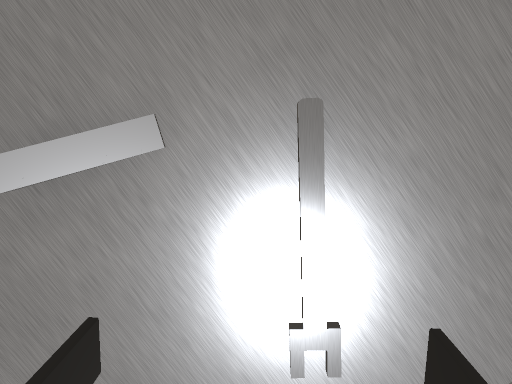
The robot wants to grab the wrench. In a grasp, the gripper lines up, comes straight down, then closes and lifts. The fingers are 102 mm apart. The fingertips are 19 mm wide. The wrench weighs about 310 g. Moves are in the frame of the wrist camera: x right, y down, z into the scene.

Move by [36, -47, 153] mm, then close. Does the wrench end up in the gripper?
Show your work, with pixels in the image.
Open fingertips: [237, 193] and [382, 197]
Their height above the table: 7 mm
Way in: clear.
The fingers overlap it by 3 mm from their tips.
Width at the pads: 18 mm
Once gripped, the pads press on it head-on.
Weight: about 310 g
Center of mass: [313, 256], 45 mm horizontally from the middle of where it's gripped
The pads can hold that.
Answer: Yes

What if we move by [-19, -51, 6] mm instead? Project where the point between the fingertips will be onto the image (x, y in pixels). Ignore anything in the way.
[203, 189]

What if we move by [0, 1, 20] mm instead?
[260, 331]

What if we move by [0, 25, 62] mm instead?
[259, 351]

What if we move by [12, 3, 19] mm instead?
[294, 339]
